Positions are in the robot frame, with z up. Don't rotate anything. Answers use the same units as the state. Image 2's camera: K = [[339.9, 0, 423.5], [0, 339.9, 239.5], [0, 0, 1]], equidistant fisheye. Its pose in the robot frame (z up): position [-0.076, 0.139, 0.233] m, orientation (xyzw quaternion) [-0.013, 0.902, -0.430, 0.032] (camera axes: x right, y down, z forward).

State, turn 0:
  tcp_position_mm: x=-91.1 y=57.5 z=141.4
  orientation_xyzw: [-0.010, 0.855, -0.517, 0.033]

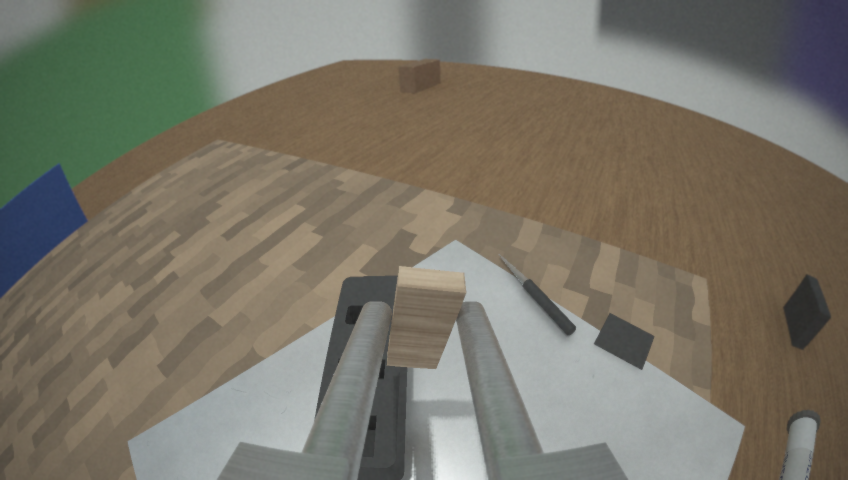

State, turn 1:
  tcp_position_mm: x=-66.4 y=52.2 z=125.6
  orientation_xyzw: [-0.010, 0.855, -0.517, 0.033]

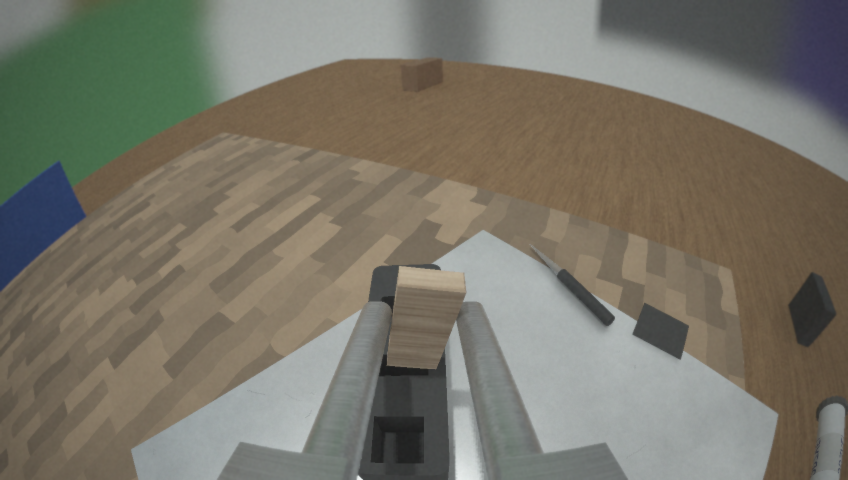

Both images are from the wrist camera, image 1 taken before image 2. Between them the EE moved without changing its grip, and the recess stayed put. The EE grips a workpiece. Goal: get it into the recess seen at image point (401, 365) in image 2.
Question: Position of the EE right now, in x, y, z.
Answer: x=-66.4 y=52.2 z=125.6
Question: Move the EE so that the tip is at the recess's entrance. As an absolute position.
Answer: x=-60.8 y=52.2 z=119.7
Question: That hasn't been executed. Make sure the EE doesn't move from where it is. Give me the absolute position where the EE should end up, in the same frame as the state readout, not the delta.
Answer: x=-66.4 y=52.2 z=125.6
